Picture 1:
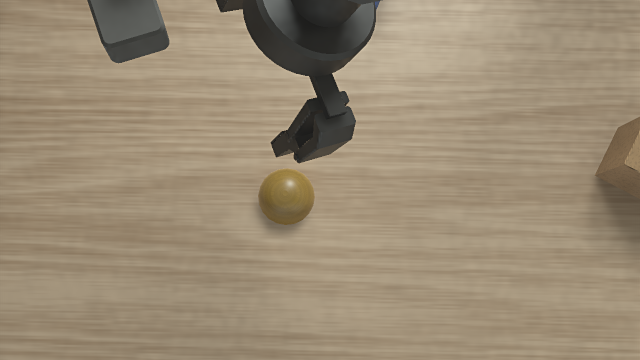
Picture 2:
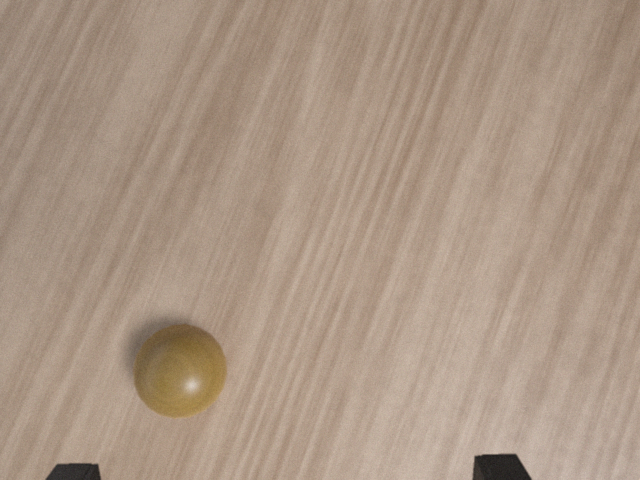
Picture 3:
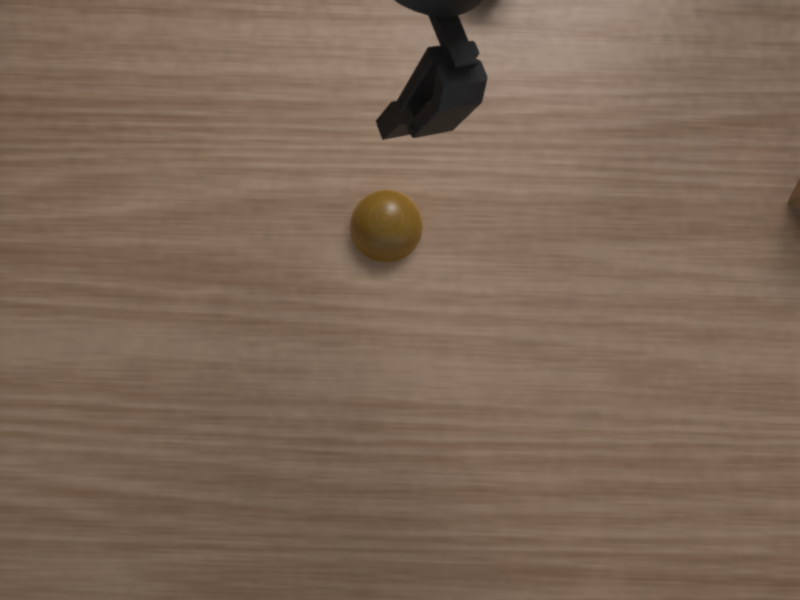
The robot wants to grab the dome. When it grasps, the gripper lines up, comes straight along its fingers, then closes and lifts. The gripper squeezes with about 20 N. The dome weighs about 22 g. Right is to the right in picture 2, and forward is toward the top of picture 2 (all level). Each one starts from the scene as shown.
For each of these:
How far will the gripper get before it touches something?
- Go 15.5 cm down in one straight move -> About 13.5 cm
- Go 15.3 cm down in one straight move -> About 13.5 cm
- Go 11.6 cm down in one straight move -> All the way
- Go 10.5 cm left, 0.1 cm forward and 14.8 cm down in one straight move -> About 17.5 cm
